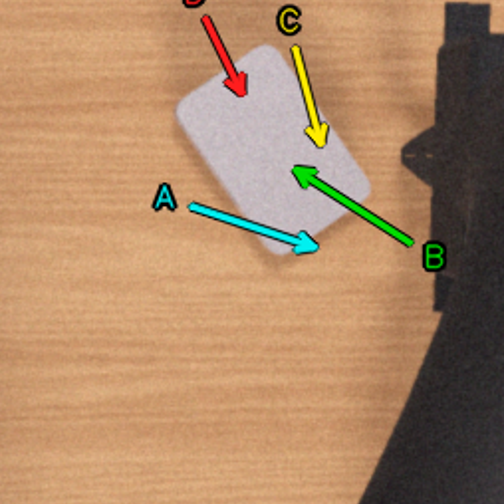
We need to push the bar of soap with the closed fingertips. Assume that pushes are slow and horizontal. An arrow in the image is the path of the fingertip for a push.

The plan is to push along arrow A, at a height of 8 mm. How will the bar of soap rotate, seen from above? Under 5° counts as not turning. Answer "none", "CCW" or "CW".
CCW
